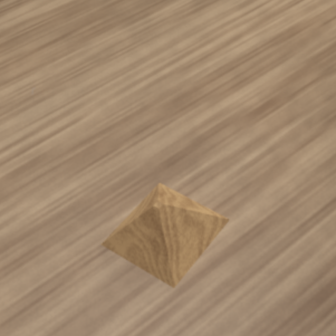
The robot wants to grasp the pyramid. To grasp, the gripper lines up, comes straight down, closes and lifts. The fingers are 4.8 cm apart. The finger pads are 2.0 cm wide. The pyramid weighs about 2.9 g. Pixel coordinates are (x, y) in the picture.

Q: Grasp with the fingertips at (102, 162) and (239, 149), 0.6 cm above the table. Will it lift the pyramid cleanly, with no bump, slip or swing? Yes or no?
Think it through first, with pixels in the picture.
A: Way in: clear.
Between the pads: nothing. They close 0.4 cm short of it.
Answer: No
